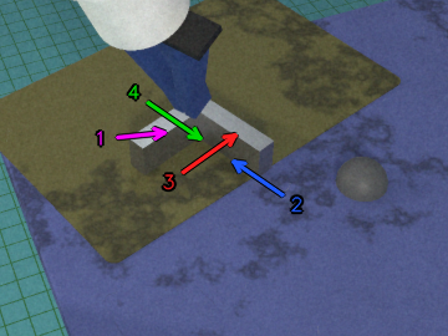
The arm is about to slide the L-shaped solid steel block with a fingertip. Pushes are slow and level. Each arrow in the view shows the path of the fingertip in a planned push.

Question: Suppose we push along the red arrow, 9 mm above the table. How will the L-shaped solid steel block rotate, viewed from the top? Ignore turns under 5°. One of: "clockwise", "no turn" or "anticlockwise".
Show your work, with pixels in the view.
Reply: The push goes from (183, 172) to (235, 135).
In the view, it goes mostly right.
The center of mass is at (201, 136). Projected to the push's height, it's at (201, 142).
The push's line passes below the center of mass.
Pushing right, below the center of mass, turns it counterclockwise.
Answer: anticlockwise
